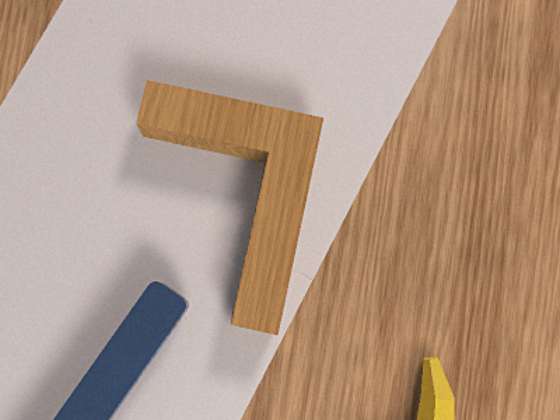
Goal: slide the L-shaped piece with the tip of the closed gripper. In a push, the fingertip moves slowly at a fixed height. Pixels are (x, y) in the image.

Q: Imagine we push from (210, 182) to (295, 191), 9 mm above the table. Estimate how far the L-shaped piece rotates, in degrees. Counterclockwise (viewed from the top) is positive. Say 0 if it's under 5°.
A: 0
